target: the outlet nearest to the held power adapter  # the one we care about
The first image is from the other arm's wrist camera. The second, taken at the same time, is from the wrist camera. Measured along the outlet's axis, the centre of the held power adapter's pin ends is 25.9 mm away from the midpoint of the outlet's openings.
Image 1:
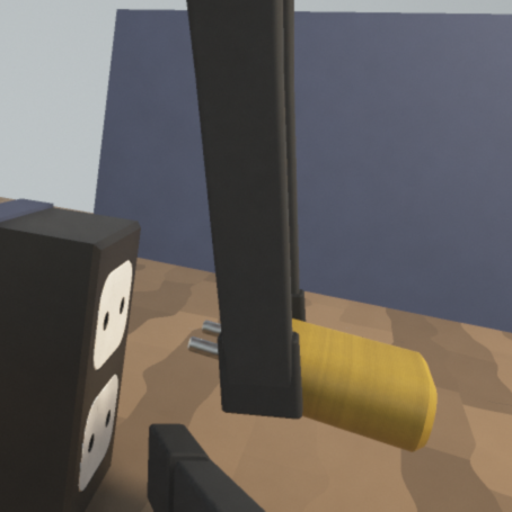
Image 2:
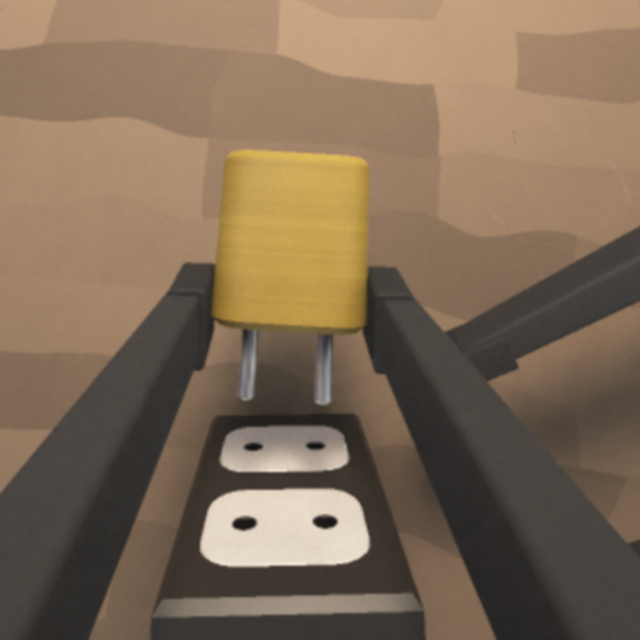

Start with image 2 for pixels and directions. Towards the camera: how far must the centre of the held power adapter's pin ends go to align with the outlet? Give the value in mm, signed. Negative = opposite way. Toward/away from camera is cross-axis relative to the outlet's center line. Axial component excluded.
1.0
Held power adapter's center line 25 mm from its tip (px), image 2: [290, 291]
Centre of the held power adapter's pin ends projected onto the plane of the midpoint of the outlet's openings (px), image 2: [285, 519]
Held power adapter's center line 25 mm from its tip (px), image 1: [283, 360]
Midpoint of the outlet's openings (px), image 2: [284, 522]
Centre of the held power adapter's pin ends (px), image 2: [284, 400]
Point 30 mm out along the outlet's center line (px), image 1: [210, 334]
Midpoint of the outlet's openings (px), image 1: [114, 313]
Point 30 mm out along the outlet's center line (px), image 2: [284, 383]
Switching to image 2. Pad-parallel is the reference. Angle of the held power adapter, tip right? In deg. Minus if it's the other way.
-2
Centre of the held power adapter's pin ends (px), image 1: [196, 334]
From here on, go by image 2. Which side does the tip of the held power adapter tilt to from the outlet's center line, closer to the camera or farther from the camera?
Closer
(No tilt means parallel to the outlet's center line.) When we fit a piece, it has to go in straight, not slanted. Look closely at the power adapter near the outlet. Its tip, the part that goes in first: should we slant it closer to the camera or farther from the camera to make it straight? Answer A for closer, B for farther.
B
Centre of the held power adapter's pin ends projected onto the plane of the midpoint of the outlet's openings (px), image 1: [114, 316]
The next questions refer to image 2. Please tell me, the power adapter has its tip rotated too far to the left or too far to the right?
Too far to the left.
